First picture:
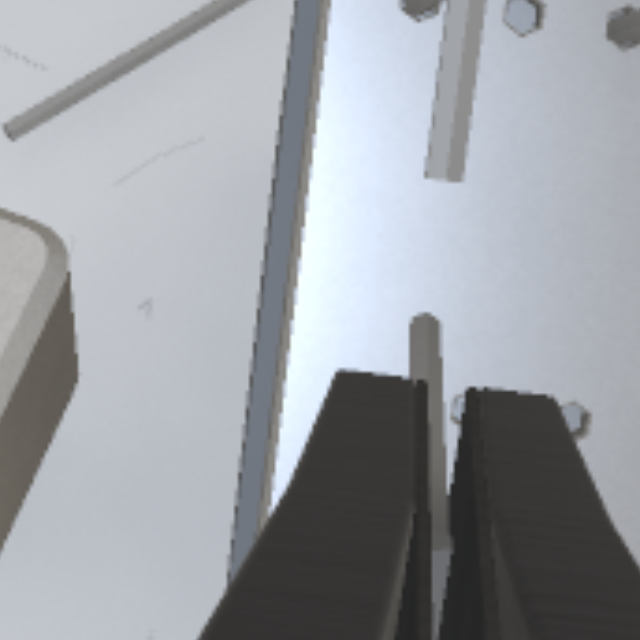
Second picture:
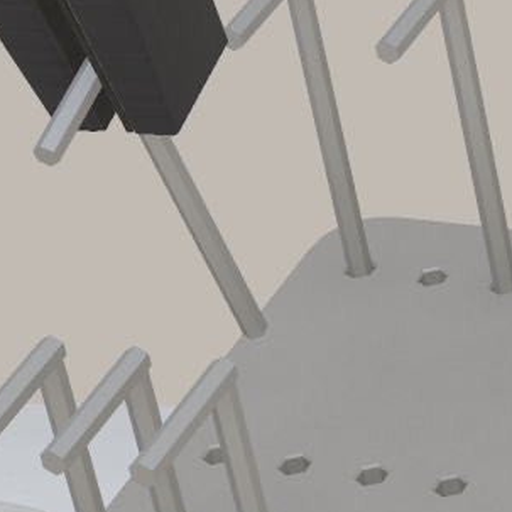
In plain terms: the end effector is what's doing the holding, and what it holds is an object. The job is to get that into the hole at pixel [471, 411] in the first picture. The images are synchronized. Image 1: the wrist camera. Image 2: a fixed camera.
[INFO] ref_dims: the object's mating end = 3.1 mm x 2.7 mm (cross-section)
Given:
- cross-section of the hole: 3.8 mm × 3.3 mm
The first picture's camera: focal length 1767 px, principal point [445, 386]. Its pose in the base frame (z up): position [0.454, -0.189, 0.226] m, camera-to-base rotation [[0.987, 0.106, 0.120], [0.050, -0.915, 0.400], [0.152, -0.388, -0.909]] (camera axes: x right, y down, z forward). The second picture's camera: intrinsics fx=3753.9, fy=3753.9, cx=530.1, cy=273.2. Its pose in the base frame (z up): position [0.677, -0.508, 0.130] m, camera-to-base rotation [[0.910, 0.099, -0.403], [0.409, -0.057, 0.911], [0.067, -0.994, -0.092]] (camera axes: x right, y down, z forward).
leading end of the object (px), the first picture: [424, 326]
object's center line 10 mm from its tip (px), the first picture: [425, 365]
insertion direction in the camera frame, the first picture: [-0.10, -0.14, 0.99]
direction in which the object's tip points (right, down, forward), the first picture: [-0.02, -0.36, 0.93]
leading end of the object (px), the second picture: [256, 331]
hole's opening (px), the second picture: [294, 464]
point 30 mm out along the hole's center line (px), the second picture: [243, 251]
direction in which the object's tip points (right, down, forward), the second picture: [0.29, 0.67, 0.68]
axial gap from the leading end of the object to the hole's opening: 12 mm
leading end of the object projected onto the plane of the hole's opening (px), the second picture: [276, 412]
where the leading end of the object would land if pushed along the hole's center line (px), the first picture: [413, 314]
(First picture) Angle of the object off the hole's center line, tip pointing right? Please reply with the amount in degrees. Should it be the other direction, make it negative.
5
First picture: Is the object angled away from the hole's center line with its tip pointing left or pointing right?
right
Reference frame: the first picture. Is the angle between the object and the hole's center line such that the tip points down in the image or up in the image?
up
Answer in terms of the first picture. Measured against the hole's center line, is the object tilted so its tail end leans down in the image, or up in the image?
down
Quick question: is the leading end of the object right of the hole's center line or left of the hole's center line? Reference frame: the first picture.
left
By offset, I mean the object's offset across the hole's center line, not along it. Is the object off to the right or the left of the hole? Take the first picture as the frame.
It's off to the left.
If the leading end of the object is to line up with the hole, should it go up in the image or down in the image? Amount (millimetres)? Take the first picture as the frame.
down, 10 mm
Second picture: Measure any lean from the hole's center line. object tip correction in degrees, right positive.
-10
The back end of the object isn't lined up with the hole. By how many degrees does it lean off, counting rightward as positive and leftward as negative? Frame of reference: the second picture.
-10°
